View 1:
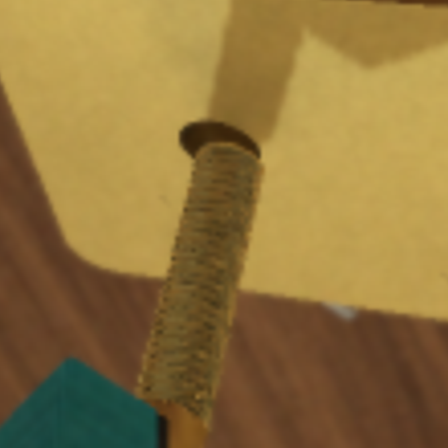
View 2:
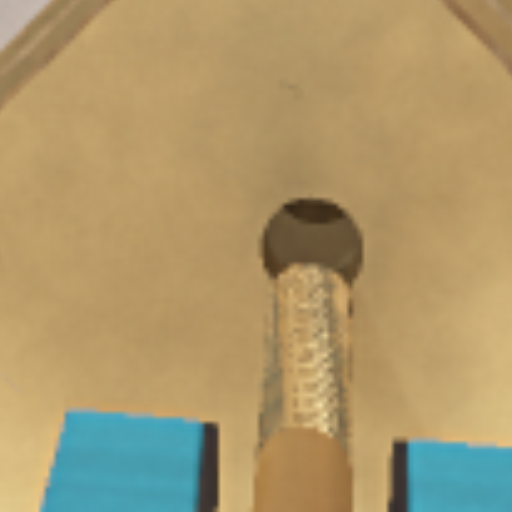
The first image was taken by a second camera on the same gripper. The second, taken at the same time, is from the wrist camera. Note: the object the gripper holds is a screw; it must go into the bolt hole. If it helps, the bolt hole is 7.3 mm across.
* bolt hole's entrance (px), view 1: [219, 147]
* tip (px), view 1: [230, 162]
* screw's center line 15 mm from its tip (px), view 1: [193, 322]
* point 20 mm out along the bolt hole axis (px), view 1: [163, 362]
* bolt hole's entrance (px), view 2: [312, 249]
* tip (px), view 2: [310, 303]
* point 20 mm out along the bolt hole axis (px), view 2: [305, 369]
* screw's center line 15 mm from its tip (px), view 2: [306, 407]
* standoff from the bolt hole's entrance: 2.6 mm
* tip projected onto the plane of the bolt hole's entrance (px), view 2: [311, 288]
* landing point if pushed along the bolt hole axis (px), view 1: [237, 136]
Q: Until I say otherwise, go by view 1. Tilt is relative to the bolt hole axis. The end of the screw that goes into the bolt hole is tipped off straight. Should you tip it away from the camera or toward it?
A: toward
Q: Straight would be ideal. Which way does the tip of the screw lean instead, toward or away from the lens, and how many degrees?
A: Away from the lens, 2.2°
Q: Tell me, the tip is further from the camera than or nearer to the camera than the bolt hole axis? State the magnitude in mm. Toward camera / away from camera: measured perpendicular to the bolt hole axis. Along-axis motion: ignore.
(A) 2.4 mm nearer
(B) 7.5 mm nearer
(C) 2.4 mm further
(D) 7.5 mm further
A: A
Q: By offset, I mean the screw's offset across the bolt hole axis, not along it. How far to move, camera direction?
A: 2.4 mm away from the camera.
